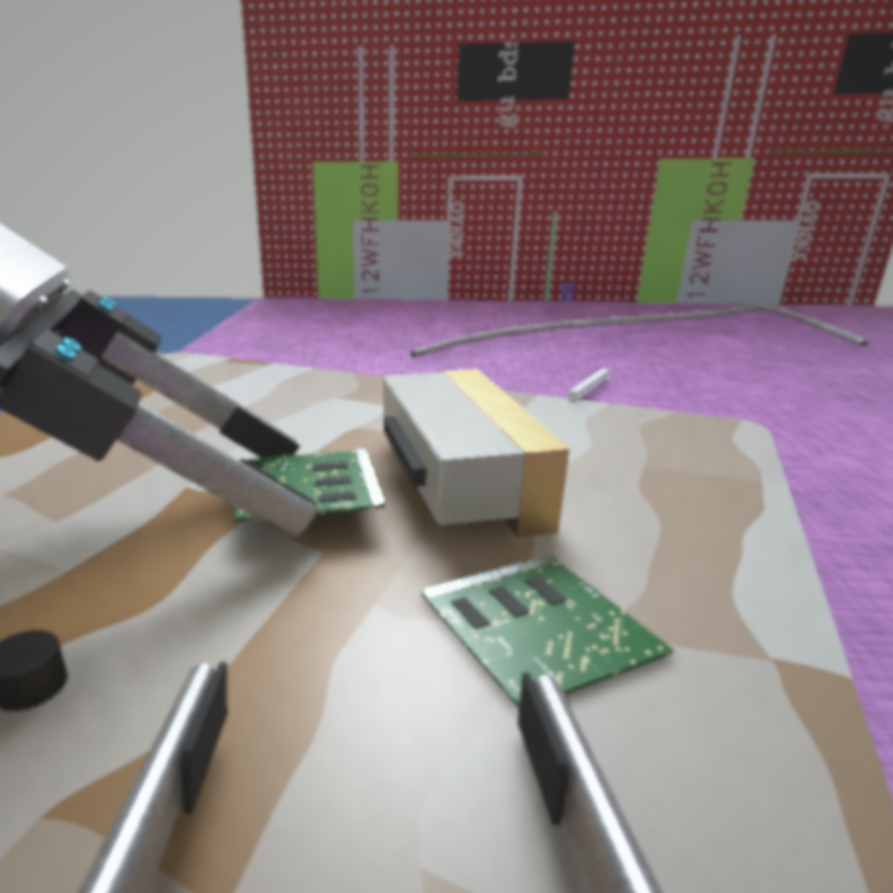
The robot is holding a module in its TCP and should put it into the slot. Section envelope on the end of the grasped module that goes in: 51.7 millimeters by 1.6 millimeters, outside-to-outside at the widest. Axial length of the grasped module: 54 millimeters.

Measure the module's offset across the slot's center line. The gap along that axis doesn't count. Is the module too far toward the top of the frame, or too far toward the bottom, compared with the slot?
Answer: Too far toward the bottom

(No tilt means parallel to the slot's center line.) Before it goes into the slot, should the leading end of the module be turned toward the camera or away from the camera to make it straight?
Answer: away

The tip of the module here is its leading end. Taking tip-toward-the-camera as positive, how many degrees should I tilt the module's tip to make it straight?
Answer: -2 degrees

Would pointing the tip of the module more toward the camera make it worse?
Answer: Yes
